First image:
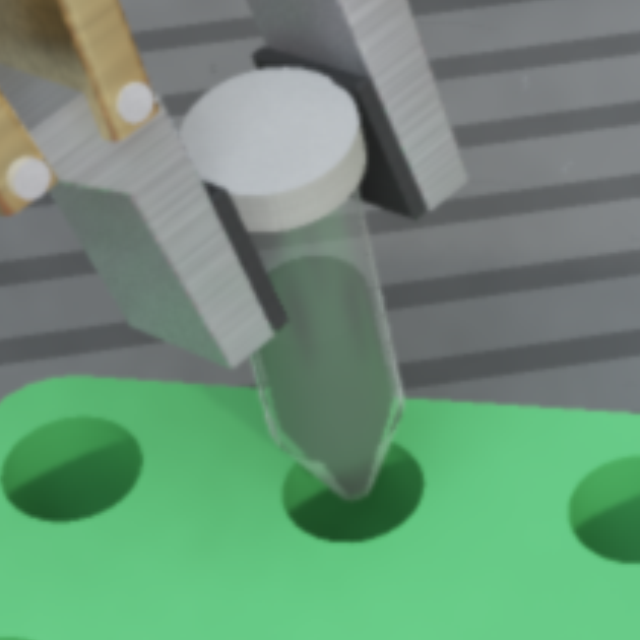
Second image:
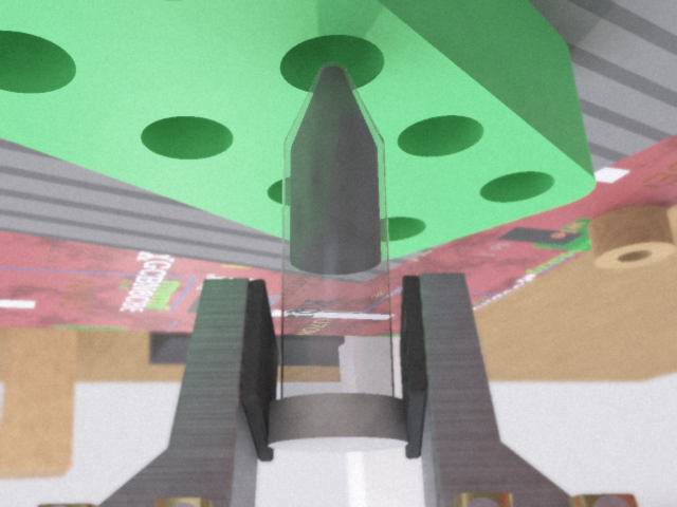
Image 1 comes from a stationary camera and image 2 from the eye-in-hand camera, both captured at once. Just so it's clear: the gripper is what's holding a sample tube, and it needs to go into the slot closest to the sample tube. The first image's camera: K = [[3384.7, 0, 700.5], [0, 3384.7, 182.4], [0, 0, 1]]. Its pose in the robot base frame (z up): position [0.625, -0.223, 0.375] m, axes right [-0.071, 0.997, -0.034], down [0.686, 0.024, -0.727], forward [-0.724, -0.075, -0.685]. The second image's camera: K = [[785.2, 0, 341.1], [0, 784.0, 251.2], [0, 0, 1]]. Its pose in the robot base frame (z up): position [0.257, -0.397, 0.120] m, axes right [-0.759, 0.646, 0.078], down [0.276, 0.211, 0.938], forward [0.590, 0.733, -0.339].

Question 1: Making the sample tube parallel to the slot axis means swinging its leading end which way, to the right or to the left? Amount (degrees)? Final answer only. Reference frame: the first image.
Left, 3 deg
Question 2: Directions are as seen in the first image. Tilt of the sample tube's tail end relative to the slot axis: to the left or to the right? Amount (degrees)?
Left, 3 deg
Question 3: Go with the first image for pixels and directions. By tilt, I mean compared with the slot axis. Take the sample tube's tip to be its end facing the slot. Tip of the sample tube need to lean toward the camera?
Yes
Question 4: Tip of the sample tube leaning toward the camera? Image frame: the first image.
No
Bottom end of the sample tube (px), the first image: (354, 487)
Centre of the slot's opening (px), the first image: (353, 488)
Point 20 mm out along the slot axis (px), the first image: (336, 384)
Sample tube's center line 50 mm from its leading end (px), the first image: (291, 227)
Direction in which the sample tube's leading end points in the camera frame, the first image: [0.08, 0.70, 0.71]
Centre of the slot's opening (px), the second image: (332, 66)
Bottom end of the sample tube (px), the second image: (332, 68)
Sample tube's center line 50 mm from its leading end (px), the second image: (336, 338)
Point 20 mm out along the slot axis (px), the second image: (340, 165)
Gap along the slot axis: 0.3 mm
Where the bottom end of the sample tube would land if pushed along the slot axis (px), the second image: (332, 66)
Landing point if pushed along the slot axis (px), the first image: (354, 488)
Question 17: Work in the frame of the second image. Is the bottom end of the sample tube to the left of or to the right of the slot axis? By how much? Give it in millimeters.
Right, 0.1 mm
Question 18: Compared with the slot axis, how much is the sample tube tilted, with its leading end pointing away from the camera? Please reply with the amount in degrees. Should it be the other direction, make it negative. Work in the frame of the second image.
0
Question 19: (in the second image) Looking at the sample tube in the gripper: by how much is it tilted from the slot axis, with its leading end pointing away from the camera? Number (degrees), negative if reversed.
0
